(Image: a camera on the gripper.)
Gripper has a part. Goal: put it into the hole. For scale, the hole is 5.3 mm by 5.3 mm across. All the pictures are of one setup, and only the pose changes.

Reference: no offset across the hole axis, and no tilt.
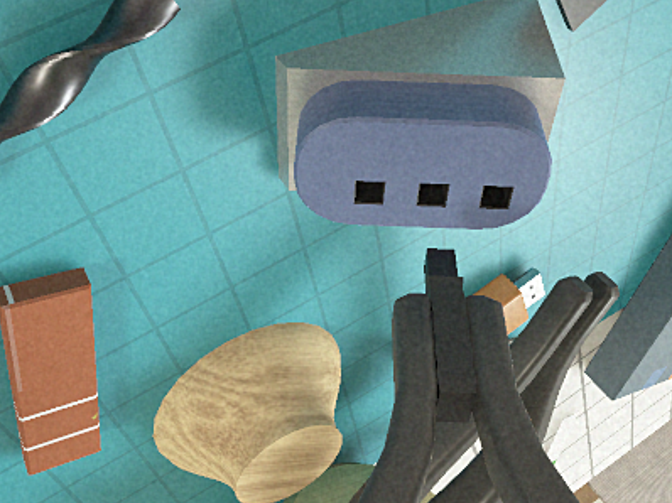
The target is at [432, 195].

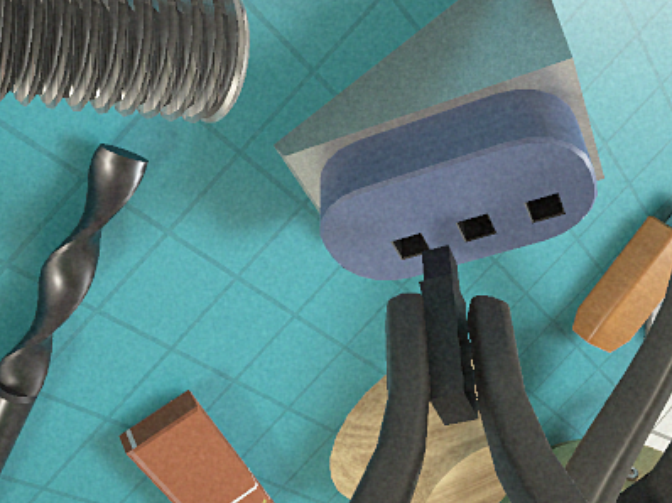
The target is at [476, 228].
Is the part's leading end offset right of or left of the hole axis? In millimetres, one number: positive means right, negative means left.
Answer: -7.1
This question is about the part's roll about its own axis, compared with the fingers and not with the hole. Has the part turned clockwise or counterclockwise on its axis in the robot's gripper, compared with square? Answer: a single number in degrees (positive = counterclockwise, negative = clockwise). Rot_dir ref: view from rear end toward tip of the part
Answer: 25
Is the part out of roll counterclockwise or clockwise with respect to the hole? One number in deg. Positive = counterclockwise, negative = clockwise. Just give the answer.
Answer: -1
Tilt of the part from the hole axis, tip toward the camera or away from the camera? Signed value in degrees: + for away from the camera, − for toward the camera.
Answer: 4
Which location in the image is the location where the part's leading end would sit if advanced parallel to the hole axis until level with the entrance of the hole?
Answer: [437, 239]
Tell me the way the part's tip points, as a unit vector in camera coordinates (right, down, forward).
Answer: [0.04, -0.70, 0.71]

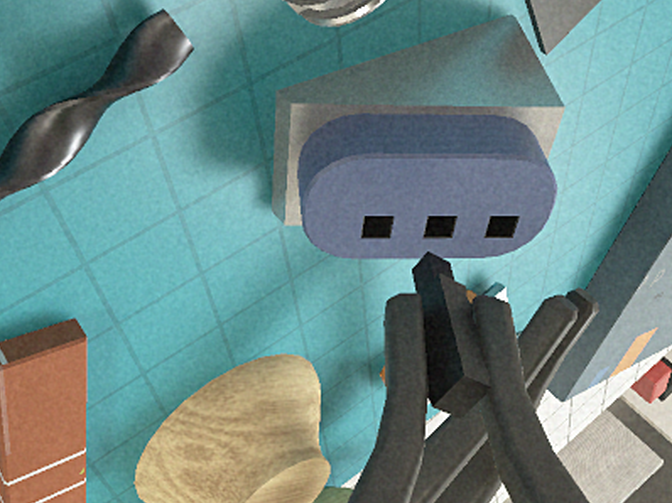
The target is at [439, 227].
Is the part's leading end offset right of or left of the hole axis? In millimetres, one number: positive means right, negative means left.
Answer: -3.5
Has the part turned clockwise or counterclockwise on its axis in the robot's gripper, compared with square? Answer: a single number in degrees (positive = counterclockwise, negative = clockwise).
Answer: -31
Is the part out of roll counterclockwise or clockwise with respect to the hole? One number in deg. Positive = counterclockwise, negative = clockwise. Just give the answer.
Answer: -28
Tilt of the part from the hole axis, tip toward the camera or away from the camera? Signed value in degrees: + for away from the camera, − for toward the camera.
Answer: 8
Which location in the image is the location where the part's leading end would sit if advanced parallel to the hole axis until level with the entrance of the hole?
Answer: [418, 220]
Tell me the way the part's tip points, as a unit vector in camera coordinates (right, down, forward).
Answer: [-0.04, -0.58, 0.82]

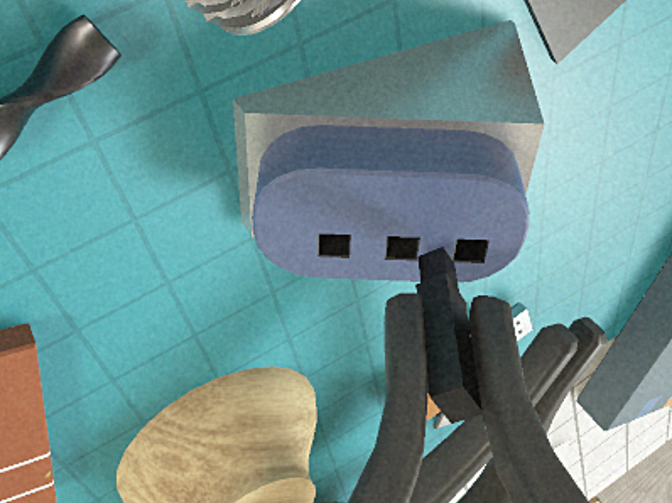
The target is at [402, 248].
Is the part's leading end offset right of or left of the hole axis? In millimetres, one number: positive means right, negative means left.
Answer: 5.8
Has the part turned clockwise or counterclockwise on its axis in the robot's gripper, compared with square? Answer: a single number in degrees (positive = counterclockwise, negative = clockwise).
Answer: 32
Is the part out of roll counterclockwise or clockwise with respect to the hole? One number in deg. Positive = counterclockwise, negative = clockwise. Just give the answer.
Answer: 32
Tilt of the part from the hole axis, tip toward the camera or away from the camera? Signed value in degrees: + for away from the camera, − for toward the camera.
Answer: 2
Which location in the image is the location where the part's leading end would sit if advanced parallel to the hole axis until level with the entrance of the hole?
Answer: [435, 251]
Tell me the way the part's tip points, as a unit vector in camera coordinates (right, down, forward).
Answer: [0.01, -0.66, 0.75]

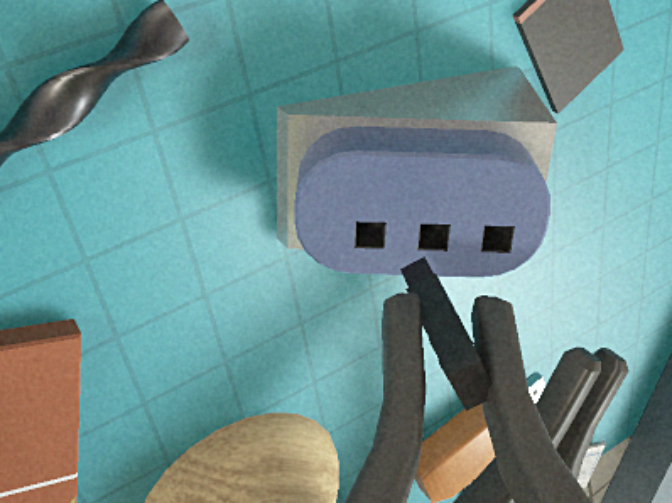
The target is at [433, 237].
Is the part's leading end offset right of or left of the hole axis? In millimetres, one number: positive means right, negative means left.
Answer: -4.1
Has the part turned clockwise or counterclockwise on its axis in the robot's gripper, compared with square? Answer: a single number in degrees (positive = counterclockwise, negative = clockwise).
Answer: 29
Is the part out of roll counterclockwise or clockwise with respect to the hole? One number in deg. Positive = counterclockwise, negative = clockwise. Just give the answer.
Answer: 29
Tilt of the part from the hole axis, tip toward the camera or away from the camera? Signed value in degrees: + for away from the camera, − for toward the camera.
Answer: -3
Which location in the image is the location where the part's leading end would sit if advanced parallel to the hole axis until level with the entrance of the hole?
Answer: [412, 239]
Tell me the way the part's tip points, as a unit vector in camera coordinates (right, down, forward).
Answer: [-0.16, -0.48, 0.87]

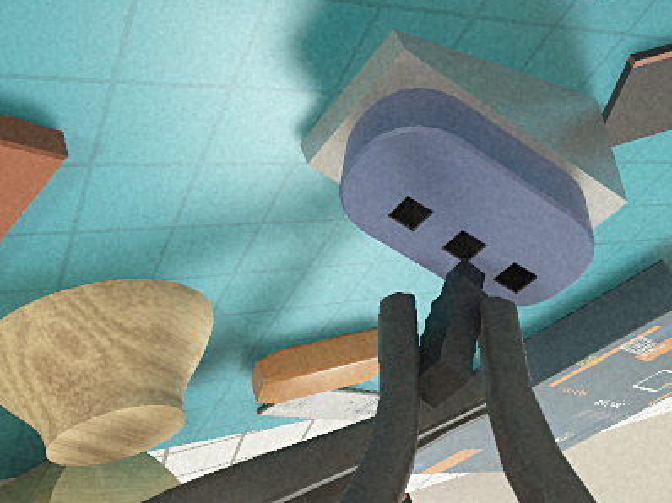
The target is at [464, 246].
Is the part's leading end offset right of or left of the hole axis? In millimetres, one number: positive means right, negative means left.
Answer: 0.1
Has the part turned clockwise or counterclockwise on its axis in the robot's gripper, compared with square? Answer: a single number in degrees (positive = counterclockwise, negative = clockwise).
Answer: -33
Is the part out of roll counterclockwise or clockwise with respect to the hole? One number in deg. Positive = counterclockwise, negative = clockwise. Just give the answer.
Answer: 1
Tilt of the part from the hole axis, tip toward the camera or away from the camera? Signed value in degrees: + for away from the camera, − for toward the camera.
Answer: 12
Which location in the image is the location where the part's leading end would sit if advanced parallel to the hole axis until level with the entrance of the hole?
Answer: [465, 257]
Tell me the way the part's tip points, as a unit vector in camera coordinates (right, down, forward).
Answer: [0.29, -0.46, 0.84]

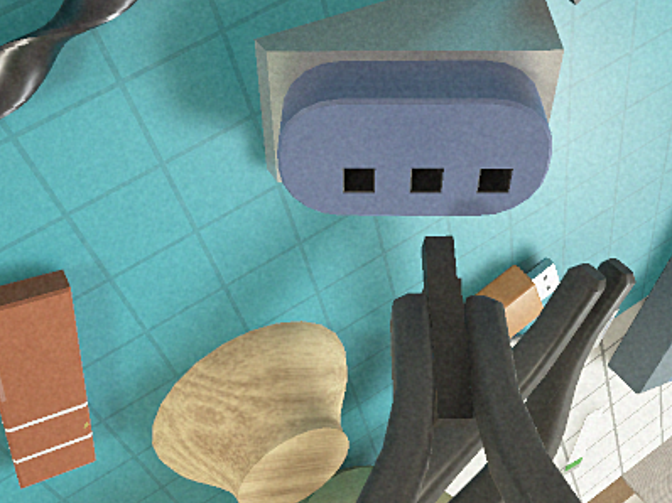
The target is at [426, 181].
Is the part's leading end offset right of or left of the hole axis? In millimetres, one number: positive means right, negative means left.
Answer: 0.8
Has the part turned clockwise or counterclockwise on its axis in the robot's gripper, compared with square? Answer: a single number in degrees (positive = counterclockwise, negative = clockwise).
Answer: -1
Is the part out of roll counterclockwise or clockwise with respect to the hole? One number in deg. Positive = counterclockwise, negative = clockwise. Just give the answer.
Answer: -3
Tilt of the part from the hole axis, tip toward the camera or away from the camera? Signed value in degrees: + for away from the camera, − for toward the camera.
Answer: -22
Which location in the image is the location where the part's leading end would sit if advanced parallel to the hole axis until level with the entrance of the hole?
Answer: [432, 195]
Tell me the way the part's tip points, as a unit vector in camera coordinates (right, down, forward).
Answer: [-0.01, -0.90, 0.43]

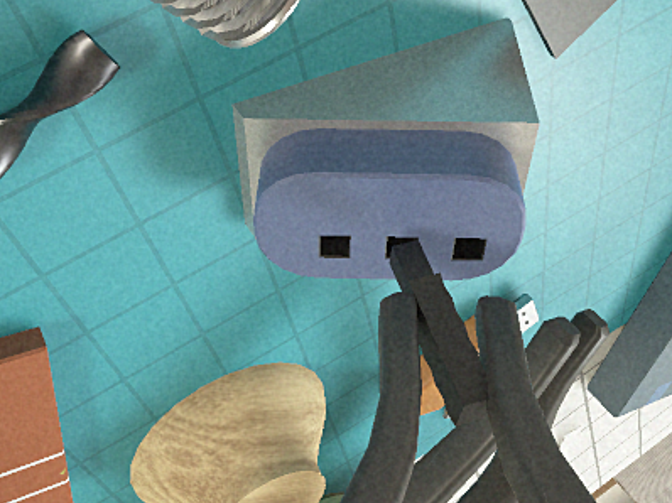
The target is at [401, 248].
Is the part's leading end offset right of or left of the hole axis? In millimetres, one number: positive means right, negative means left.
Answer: 0.3
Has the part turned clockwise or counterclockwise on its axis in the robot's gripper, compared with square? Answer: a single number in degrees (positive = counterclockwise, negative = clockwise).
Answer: -2
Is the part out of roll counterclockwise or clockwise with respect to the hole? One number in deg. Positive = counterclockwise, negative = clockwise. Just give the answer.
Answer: -2
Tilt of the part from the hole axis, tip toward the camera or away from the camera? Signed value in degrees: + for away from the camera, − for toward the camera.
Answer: -12
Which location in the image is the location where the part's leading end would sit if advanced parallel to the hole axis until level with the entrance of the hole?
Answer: [402, 233]
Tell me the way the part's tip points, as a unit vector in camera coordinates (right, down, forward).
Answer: [-0.30, -0.77, 0.57]
